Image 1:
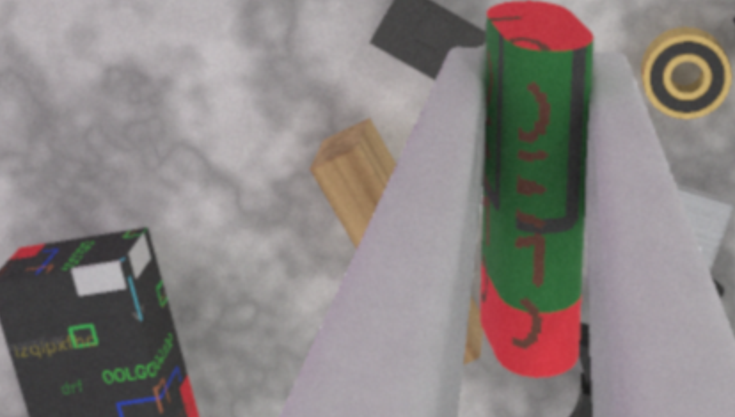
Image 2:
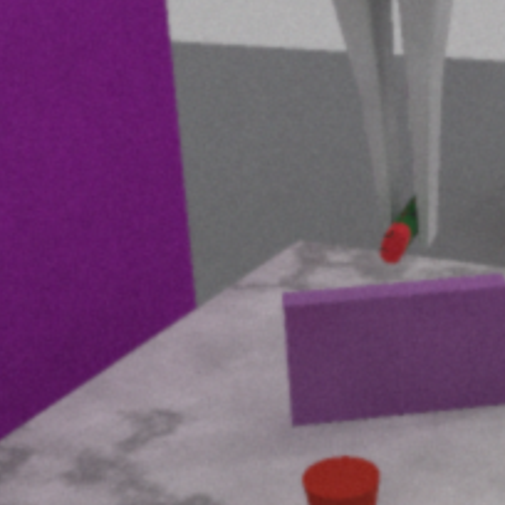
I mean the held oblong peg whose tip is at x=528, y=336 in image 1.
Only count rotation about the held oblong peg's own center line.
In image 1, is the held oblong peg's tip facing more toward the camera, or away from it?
Away
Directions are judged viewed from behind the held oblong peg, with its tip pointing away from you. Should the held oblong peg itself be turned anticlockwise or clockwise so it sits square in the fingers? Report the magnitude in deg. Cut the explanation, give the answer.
Clockwise, 18 deg
